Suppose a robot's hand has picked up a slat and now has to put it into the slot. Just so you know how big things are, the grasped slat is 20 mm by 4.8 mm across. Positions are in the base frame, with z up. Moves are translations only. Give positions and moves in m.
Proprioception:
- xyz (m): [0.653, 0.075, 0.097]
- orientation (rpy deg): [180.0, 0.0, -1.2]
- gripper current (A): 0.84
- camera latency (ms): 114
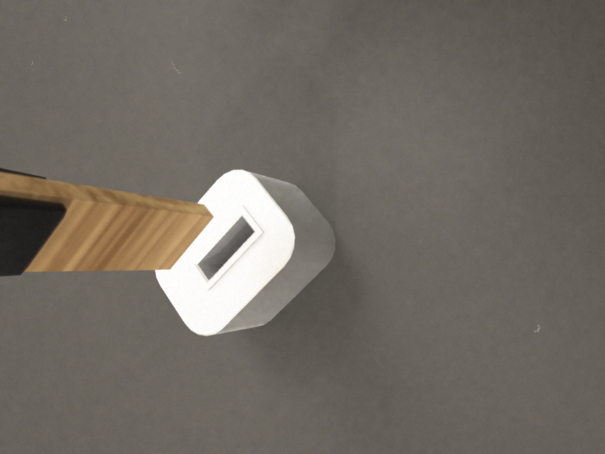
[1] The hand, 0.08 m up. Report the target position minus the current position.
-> [0.000, 0.000, 0.080]

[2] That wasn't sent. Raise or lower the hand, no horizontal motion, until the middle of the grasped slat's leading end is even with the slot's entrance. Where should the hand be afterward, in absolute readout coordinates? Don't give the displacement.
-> [0.653, 0.075, 0.076]
